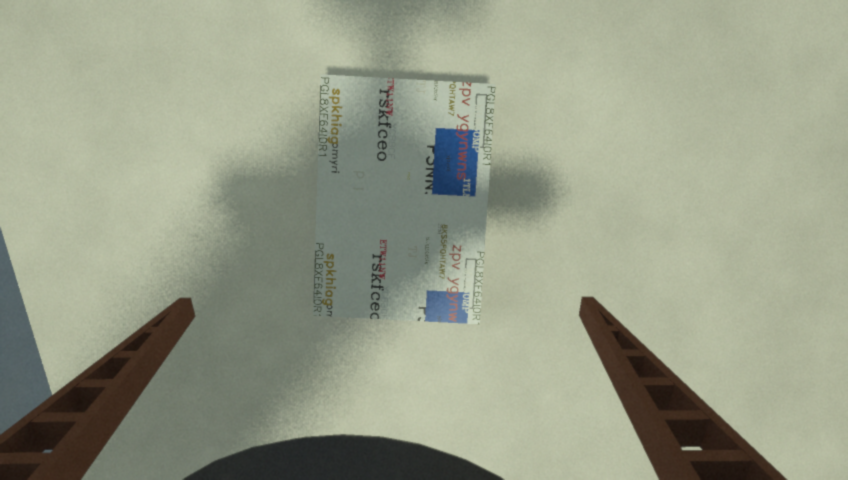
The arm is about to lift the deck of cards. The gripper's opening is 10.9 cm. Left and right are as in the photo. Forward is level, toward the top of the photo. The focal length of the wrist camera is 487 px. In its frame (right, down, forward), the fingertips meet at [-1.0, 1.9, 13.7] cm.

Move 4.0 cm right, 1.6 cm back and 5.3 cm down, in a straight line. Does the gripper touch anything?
No

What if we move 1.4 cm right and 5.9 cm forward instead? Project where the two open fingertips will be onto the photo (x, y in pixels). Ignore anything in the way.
[234, 91] and [638, 90]

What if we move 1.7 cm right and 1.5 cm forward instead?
[251, 254] and [642, 253]

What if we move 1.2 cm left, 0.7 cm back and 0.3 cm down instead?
[158, 328] and [536, 326]

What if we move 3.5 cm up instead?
[114, 346] and [634, 345]
